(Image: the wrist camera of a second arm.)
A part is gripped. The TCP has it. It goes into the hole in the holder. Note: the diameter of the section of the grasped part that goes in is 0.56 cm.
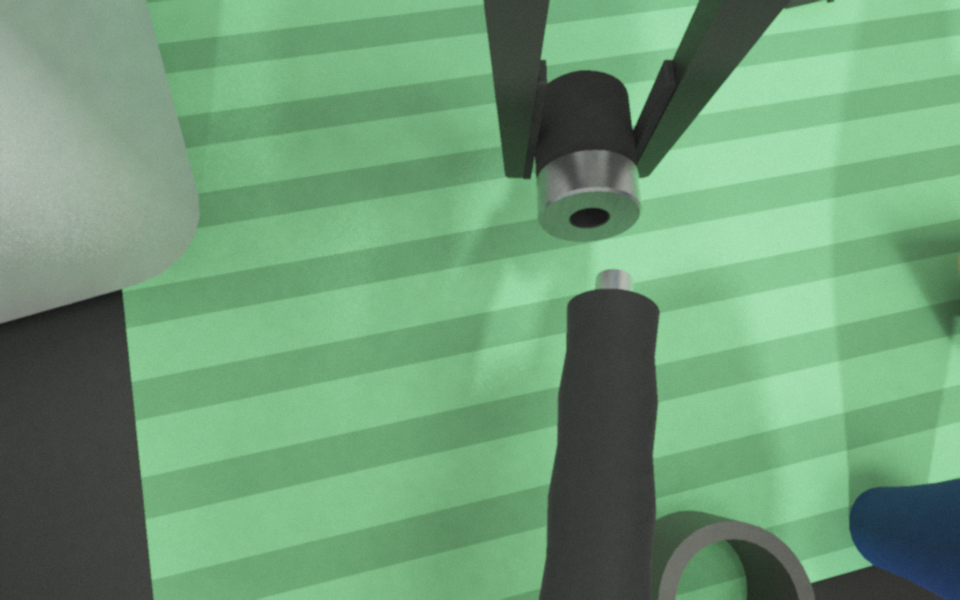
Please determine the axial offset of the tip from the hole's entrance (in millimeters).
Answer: 9.4 mm

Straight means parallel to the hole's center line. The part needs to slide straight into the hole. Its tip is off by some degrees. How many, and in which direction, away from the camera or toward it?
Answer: 8 degrees, away from the camera.

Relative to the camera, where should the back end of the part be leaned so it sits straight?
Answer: Away from the camera

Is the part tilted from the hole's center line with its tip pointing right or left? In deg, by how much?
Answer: Right, 7°

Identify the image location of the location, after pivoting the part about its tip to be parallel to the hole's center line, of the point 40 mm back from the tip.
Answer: [641, 564]

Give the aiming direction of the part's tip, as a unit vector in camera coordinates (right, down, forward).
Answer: [0.16, -0.86, 0.48]

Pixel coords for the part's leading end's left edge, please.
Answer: [595, 278]

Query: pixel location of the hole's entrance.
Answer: [589, 218]

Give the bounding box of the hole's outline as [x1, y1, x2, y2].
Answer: [570, 208, 608, 227]

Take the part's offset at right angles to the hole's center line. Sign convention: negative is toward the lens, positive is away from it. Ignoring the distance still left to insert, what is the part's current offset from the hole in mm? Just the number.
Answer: 2.5

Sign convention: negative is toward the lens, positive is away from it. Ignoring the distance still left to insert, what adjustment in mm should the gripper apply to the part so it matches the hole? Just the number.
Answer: -2.5

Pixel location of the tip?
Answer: [614, 278]

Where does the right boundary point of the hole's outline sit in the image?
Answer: [608, 216]

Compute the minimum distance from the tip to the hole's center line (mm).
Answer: 3.9 mm
